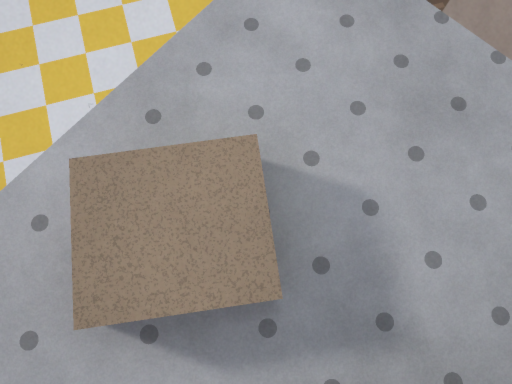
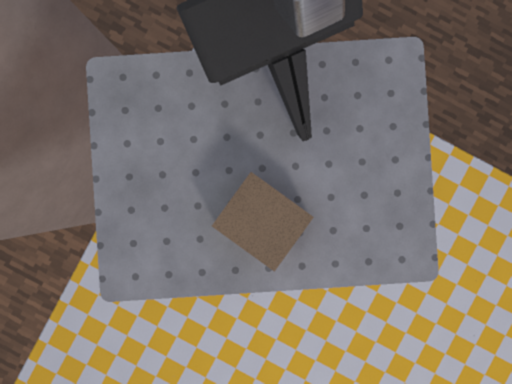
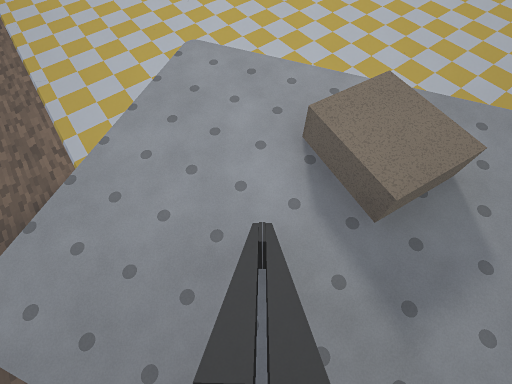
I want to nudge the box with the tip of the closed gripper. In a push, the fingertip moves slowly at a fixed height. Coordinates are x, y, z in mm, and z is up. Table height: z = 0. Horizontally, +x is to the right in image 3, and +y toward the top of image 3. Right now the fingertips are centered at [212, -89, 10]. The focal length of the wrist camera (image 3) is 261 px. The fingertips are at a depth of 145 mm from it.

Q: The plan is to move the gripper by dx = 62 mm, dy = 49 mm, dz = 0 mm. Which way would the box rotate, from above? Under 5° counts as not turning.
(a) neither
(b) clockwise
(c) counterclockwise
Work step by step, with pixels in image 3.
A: The push goes from [262, 234] to [357, 161].
In image 3, it goes mostly right.
The center of mass is at [382, 141]. Projected to the push's height, it's at [379, 146].
The push's line passes through the center of mass.
Pushing right, through the center of mass, slides it with almost no turn.
Answer: a
